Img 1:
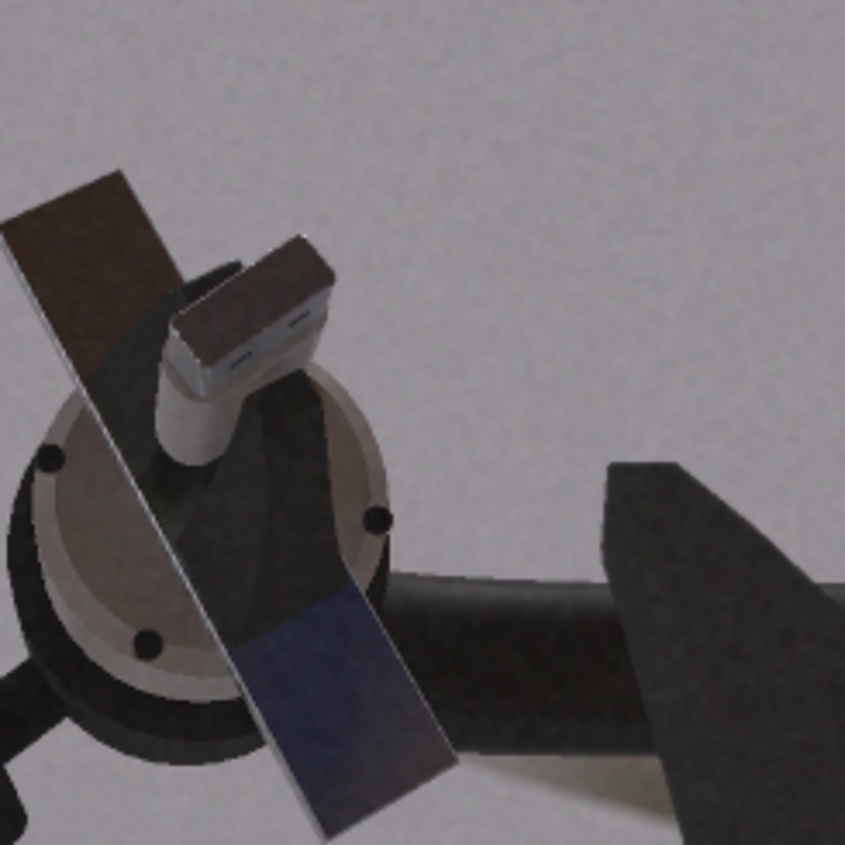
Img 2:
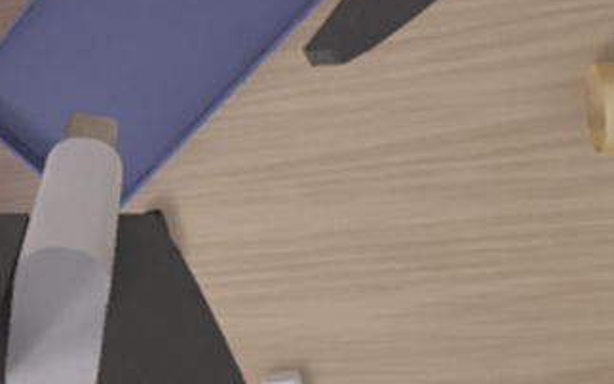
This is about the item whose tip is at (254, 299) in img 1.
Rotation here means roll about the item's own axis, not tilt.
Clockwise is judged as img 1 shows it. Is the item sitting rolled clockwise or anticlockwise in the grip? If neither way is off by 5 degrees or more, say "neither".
anticlockwise
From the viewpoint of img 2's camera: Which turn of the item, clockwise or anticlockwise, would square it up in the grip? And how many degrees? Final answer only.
anticlockwise, 9 degrees
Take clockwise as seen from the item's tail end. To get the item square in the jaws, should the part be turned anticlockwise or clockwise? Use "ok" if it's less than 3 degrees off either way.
anticlockwise
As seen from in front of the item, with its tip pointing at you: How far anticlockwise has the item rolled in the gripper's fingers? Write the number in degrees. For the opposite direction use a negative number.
+9
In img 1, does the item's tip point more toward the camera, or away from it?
toward
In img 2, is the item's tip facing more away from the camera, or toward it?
away
